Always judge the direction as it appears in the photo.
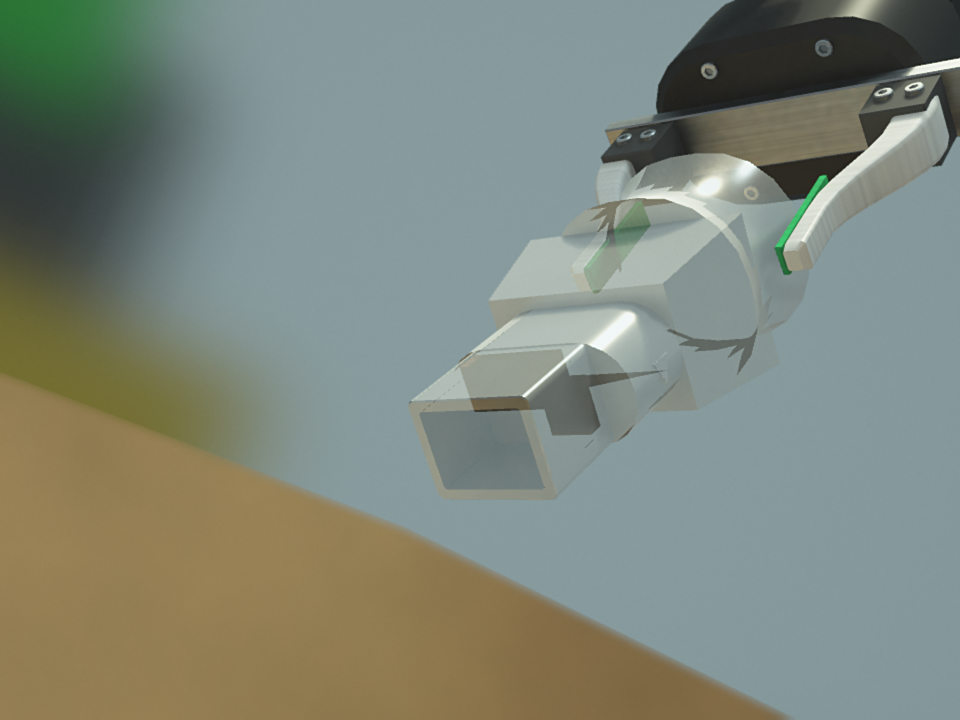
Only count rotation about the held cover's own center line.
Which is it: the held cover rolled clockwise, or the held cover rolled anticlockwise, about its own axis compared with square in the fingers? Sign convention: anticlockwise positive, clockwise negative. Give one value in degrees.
0
